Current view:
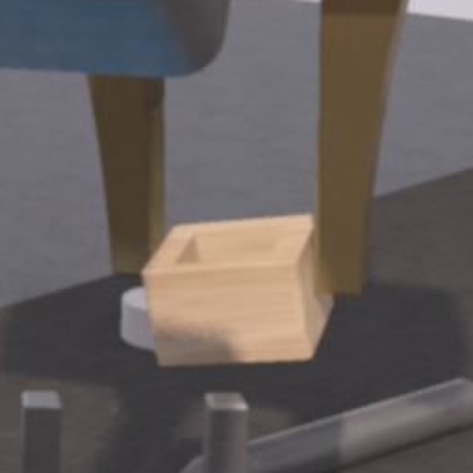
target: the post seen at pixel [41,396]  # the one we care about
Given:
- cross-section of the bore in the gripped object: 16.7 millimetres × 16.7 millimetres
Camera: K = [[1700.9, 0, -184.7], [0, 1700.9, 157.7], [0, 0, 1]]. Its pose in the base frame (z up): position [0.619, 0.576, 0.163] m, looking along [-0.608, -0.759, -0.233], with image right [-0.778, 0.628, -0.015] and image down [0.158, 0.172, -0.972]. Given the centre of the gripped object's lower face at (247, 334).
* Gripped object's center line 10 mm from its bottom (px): (238, 282)
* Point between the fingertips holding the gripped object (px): (236, 279)
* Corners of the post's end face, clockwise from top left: (26, 391), (54, 391), (56, 401), (28, 401)
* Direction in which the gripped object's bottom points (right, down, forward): [0.22, 0.95, 0.21]
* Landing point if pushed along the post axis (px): (245, 363)
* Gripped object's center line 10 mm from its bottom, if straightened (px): (249, 281)

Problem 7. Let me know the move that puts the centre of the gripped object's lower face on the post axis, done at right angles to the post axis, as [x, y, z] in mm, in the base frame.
[39.1, -12.9, 0.0]

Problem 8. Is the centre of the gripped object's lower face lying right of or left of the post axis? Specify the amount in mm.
Right, 35.0 mm

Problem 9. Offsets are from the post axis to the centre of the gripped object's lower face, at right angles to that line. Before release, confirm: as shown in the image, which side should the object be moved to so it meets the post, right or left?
Left

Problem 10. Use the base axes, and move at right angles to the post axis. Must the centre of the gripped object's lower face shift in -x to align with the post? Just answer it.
No

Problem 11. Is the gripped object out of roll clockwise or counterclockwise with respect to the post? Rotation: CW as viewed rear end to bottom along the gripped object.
Clockwise

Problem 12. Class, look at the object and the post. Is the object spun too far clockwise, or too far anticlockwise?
clockwise

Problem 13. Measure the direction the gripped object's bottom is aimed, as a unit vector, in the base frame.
[-0.15, 0.14, -0.98]

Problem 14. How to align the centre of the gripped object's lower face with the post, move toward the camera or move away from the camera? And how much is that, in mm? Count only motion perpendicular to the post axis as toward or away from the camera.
Toward, 21.8 mm

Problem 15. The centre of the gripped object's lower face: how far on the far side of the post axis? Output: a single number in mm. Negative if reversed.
21.8

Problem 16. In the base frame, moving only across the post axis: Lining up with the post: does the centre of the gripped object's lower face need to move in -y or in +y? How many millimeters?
-y, 12.9 mm

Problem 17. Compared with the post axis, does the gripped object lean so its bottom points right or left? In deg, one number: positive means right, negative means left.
12

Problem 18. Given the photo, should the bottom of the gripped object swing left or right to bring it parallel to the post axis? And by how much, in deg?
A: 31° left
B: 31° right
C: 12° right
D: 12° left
D

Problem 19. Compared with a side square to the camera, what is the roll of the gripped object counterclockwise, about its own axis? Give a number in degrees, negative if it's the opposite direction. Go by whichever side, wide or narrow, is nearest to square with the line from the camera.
-14

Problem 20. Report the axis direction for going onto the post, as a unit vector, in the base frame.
[0.00, 0.00, -1.00]
